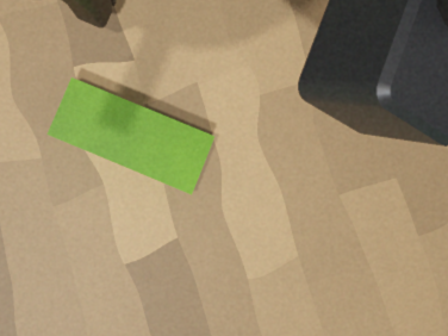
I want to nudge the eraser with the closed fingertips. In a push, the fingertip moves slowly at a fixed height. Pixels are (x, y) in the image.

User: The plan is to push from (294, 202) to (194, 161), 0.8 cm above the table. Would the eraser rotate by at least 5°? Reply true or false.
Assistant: false
